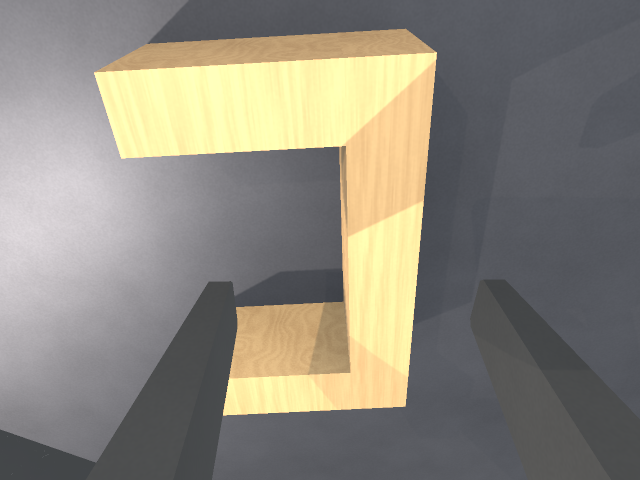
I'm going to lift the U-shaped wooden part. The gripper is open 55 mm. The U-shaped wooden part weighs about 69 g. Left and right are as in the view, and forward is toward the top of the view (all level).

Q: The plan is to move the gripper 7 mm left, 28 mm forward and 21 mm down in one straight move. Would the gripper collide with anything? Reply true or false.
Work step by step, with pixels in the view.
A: Path of the gripper's tip: (355, 301) to (325, 149)
Height above the table: 45 mm to 24 mm
After 30 mm, a finger hits the U-shaped wooden part at (178, 153).
Answer: true

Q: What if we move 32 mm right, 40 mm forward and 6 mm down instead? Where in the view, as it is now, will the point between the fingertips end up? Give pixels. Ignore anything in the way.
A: (531, 120)

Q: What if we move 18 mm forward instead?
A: (359, 236)

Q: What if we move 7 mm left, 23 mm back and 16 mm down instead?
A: (323, 324)

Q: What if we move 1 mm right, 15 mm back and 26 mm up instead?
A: (367, 443)

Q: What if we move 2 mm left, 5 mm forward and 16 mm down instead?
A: (344, 244)

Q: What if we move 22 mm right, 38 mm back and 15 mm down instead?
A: (417, 360)

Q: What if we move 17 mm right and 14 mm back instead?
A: (422, 344)

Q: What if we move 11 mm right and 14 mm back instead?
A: (398, 342)
